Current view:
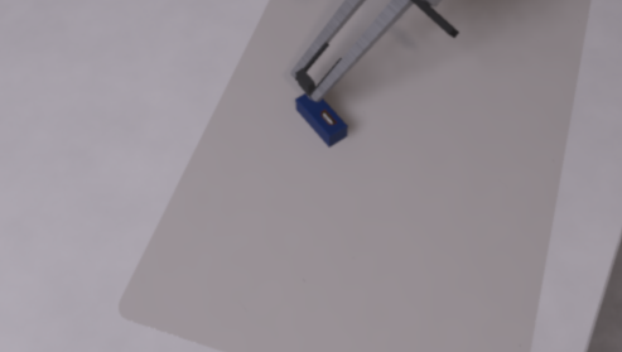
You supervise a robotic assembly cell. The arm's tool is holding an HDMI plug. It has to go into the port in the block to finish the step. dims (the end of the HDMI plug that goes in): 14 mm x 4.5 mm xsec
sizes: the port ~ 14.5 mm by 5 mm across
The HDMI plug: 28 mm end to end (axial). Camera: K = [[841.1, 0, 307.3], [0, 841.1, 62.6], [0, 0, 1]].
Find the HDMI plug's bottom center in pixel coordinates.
(309, 94)
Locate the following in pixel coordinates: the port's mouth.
(327, 117)
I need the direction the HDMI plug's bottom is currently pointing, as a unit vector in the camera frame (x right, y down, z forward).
[0.13, 0.50, 0.86]
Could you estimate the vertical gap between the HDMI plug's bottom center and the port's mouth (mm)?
2 mm
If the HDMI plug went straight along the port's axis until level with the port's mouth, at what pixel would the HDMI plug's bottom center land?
(309, 95)
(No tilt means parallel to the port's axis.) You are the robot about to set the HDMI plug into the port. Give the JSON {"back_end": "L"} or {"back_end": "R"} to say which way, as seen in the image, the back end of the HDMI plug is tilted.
{"back_end": "L"}
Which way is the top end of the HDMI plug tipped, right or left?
It's tipped left.
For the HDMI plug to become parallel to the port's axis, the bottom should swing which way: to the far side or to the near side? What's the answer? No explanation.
near side
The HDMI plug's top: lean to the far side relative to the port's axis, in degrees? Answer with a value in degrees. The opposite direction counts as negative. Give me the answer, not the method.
-9.1
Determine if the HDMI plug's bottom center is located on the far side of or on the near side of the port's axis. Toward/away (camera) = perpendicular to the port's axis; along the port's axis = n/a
far side
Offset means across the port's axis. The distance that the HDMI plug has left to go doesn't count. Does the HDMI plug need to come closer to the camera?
Yes.
